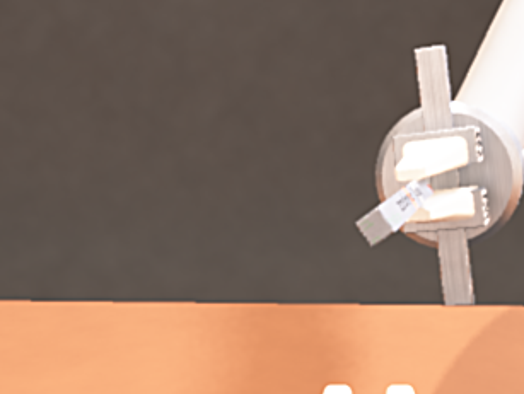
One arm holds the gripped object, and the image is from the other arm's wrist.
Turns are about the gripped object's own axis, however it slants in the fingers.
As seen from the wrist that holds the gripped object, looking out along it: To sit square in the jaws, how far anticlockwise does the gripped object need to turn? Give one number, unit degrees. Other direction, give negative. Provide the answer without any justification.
29

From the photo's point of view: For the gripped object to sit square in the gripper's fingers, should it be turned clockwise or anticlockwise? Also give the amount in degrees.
Clockwise, 29°

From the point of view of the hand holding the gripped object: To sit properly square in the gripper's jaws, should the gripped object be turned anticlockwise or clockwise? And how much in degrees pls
Anticlockwise, 29°

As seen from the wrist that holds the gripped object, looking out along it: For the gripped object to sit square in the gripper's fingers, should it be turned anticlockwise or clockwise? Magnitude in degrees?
Anticlockwise, 29°
